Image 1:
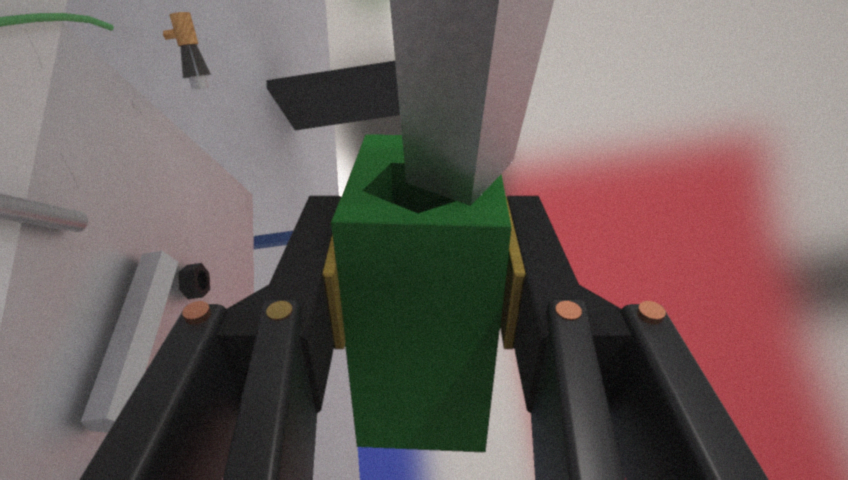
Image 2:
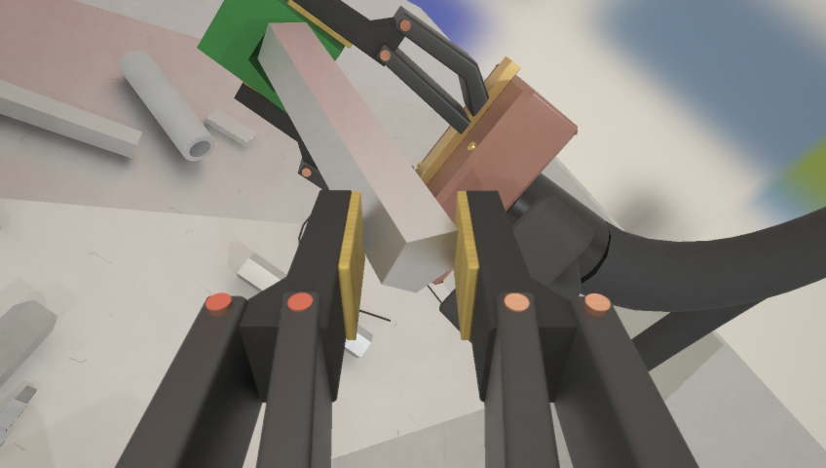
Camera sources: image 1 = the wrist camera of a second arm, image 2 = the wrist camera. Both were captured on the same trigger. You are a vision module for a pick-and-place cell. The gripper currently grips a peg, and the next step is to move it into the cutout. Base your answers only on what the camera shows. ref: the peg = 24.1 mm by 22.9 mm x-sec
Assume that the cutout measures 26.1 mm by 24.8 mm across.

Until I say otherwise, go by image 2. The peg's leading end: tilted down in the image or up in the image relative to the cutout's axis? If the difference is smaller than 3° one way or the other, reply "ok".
Up
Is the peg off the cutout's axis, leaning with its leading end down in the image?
No
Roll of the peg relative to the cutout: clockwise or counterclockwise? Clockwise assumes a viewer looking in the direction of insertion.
Counterclockwise
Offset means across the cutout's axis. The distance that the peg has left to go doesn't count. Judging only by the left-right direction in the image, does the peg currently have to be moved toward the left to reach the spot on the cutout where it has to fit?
Yes
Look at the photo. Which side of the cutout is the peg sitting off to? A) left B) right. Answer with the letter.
B
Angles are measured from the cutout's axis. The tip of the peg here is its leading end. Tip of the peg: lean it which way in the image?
Right
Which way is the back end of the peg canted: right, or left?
It's canted right.
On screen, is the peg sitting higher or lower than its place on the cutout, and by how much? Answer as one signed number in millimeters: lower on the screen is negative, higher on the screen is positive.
+6.1 mm
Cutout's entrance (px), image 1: (421, 183)
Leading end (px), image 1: (455, 157)
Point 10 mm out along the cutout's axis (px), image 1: (421, 142)
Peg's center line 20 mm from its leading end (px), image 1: (460, 95)
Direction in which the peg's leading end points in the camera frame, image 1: [0.02, 0.42, 0.91]
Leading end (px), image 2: (287, 47)
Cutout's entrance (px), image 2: (281, 61)
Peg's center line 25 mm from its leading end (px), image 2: (307, 79)
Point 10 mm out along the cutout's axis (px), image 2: (276, 65)
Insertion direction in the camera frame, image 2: [-0.04, -0.48, 0.88]
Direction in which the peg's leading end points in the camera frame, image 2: [-0.45, -0.69, 0.57]
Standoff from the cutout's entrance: 0.0066 m
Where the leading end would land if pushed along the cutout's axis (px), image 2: (290, 45)
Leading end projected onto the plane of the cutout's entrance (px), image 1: (454, 183)
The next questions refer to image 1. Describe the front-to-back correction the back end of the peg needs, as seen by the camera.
Leaning away from the camera
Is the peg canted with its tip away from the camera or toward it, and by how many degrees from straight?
Tip away from the camera, 32°
